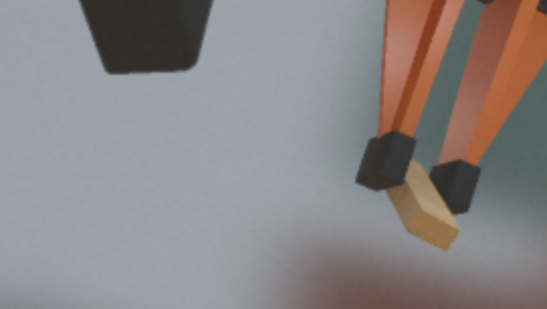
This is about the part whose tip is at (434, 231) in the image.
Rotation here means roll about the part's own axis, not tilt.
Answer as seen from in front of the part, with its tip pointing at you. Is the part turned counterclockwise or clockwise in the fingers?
Clockwise

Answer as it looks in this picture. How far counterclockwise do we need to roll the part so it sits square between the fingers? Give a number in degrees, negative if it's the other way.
6

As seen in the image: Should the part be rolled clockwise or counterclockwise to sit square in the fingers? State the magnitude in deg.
Counterclockwise, 6°
